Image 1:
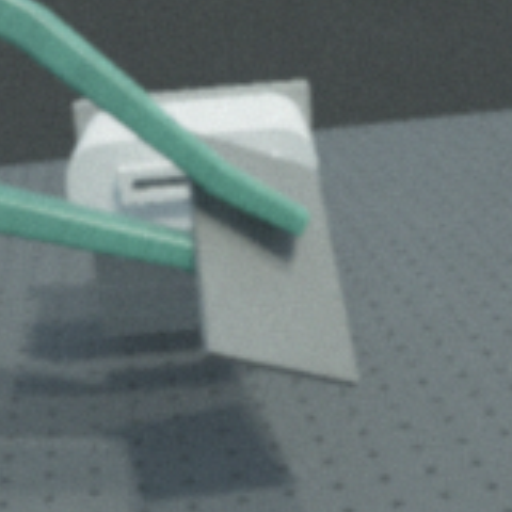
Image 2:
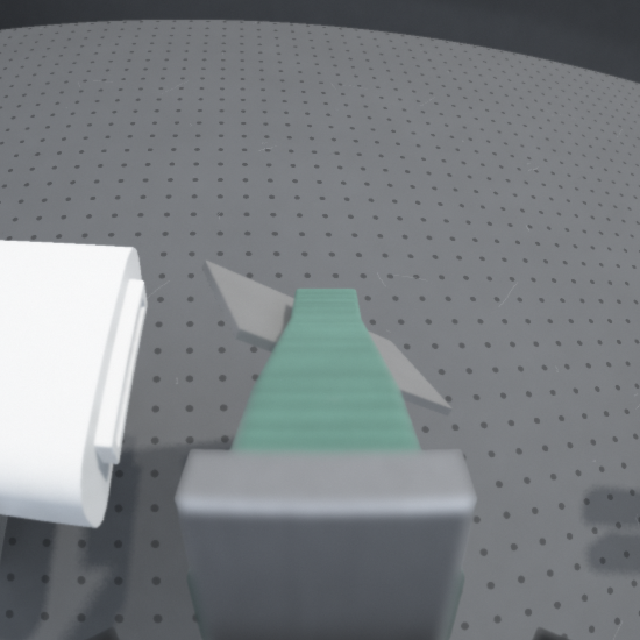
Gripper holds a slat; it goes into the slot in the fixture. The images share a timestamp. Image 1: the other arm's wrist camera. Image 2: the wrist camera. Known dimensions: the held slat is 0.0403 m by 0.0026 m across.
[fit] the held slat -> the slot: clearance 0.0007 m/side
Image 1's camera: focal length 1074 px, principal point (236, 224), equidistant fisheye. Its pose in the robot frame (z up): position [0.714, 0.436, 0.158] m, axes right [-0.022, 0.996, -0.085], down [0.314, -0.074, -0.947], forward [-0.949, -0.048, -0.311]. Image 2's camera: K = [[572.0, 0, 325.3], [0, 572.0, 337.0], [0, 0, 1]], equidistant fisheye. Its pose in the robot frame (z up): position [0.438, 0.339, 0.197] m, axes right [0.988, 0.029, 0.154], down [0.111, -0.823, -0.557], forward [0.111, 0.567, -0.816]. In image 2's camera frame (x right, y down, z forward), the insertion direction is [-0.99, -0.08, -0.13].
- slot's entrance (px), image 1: (200, 180)
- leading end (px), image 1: (250, 151)
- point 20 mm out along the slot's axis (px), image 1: (199, 200)
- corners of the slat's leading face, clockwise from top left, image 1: (186, 128), (314, 167), (310, 173), (182, 134)
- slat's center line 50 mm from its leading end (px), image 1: (272, 293)
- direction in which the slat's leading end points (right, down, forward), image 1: [-0.10, -0.74, 0.66]
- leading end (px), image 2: (218, 294)
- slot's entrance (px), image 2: (130, 367)
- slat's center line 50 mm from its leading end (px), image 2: (365, 354)
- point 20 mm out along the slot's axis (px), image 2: (207, 373)
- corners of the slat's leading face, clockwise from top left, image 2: (205, 259), (240, 328), (234, 338), (201, 267)
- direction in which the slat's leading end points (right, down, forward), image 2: [-0.77, -0.32, -0.55]
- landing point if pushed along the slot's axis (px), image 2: (134, 288)
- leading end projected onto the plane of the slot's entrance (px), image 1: (248, 133)
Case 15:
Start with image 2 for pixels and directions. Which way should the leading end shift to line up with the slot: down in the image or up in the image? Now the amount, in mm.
down, 20.1 mm
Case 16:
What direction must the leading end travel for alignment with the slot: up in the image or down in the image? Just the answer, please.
down
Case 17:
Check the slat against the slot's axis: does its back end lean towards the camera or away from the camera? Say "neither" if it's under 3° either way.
away
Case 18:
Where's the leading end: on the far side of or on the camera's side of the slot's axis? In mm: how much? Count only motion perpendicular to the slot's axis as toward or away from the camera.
camera's side, 2.3 mm
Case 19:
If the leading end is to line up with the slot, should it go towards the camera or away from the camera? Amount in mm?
away, 2.3 mm
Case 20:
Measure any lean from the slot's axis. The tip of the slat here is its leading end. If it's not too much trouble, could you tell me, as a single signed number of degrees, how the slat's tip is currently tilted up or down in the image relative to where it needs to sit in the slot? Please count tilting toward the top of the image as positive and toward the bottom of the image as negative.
+14°
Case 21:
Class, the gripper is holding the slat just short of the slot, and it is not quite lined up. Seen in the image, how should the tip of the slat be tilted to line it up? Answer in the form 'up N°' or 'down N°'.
down 14°
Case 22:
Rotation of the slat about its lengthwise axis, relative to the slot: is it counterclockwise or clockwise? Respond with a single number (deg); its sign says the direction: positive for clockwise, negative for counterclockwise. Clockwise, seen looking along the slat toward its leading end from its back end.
31
